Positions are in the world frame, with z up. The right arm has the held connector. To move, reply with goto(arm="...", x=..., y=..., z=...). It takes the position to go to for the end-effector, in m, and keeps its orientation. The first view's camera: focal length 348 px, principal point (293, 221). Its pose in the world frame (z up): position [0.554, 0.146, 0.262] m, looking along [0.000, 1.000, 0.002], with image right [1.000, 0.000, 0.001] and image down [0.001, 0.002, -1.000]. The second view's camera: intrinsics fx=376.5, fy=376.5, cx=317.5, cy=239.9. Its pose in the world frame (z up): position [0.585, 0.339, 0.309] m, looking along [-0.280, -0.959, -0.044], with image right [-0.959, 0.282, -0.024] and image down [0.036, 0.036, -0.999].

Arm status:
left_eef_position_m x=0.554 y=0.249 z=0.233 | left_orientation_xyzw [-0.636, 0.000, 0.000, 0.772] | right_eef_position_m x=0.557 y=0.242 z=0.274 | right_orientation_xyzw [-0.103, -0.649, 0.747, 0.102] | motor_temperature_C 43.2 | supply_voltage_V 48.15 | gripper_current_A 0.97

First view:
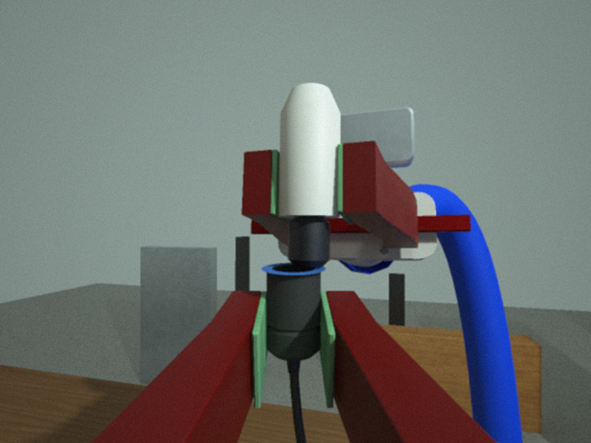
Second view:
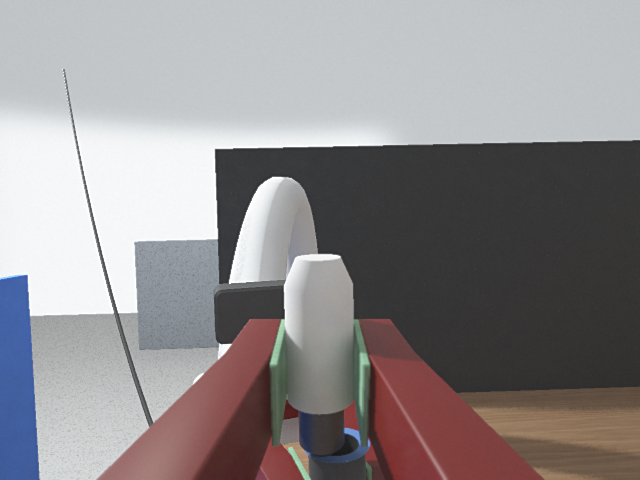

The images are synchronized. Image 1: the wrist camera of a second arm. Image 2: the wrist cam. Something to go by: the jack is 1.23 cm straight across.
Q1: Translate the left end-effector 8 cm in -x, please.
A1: goto(arm="left", x=0.474, y=0.249, z=0.233)
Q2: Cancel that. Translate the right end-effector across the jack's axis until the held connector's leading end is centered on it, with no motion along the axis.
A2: goto(arm="right", x=0.553, y=0.241, z=0.274)
